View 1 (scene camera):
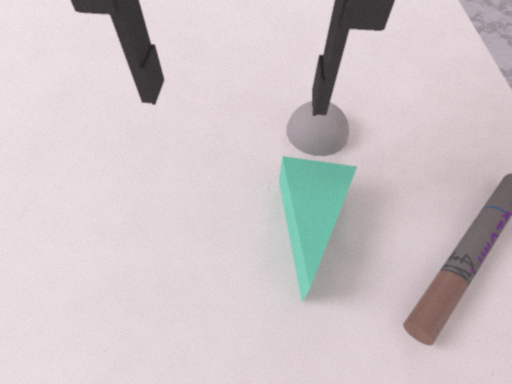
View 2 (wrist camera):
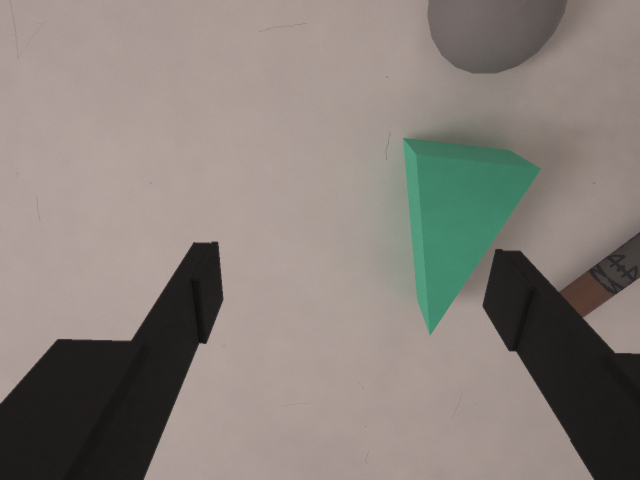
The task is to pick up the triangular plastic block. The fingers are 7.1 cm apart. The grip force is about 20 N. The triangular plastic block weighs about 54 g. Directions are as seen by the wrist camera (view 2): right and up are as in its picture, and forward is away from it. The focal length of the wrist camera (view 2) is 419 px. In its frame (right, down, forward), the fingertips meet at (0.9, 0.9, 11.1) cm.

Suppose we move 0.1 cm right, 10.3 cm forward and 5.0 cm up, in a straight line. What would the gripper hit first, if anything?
The triangular plastic block

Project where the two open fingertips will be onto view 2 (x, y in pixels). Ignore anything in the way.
(270, 159) and (408, 162)

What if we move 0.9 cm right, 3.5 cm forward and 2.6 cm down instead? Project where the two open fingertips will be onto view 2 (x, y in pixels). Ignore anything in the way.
(270, 337) and (473, 342)

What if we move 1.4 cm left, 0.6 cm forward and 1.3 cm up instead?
(176, 223) and (428, 230)

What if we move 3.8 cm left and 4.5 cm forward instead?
(147, 262) and (337, 267)

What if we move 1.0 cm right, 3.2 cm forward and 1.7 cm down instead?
(271, 314) and (479, 319)

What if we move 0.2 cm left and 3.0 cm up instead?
(215, 160) and (481, 167)

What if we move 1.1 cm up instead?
(221, 228) and (488, 235)

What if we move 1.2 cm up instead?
(220, 225) and (488, 232)

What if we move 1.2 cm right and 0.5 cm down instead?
(266, 288) and (532, 295)
